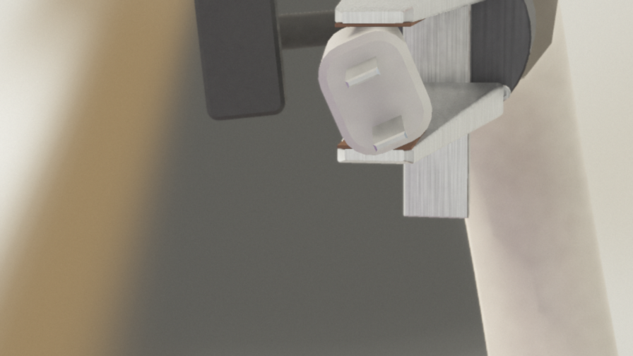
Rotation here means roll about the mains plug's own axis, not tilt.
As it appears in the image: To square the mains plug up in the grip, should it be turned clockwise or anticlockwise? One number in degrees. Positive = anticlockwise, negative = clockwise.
-22.8
